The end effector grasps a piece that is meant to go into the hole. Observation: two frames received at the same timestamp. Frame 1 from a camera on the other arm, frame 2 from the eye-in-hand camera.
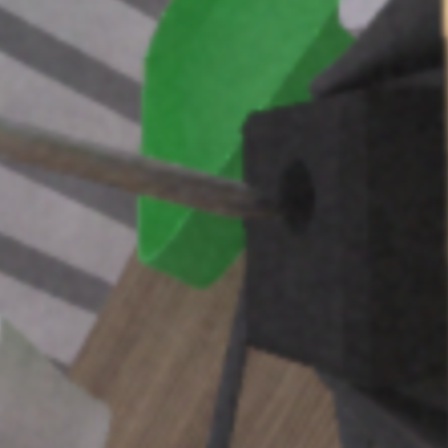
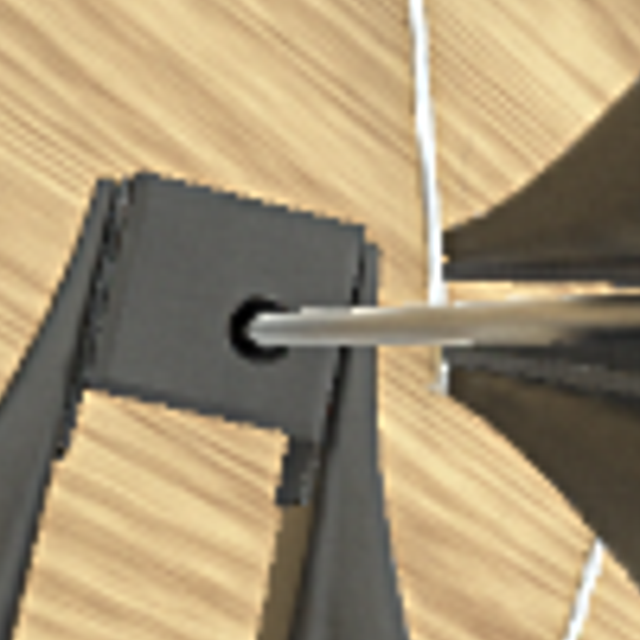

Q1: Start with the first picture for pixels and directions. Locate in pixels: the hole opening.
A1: x=295, y=197
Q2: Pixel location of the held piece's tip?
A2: x=288, y=213
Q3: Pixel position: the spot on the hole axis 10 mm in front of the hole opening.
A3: x=178, y=200
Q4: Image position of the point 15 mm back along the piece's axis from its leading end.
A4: x=109, y=166
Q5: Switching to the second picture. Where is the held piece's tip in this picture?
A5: x=247, y=331
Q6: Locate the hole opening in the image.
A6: x=260, y=330
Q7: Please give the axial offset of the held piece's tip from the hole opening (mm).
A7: 0.8
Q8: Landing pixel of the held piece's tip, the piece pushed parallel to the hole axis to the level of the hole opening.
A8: x=245, y=331
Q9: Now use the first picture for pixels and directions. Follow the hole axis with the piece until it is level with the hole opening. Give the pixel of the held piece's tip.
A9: x=297, y=213
